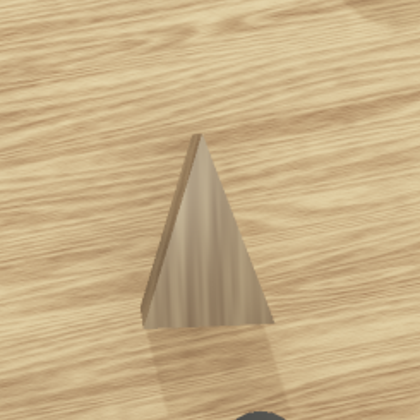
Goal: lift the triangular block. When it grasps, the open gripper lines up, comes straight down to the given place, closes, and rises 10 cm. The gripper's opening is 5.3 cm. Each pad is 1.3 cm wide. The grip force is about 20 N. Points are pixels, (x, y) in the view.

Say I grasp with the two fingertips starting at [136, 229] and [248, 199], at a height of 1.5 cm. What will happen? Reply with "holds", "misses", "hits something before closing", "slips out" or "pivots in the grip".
holds
